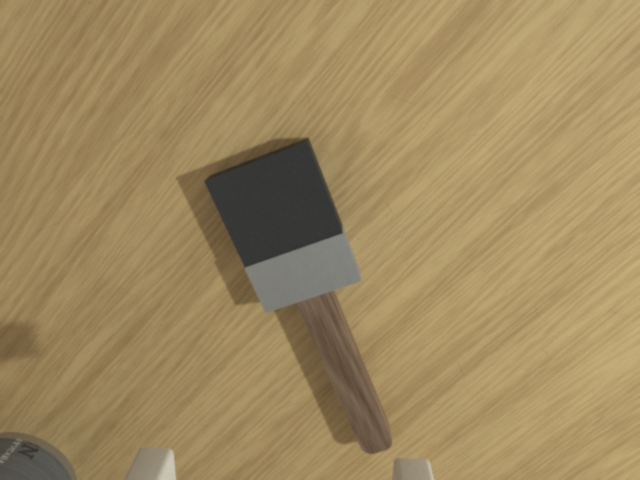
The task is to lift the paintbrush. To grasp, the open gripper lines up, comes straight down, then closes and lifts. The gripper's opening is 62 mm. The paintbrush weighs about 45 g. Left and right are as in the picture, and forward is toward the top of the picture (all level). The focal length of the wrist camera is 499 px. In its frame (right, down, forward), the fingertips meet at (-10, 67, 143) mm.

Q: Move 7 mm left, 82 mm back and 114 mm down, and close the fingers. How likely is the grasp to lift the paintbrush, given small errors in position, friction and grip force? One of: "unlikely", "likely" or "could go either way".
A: unlikely

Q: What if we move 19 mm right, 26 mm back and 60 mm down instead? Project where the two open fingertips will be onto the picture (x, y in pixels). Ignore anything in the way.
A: (270, 406) and (419, 412)

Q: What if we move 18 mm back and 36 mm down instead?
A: (209, 430) and (378, 437)
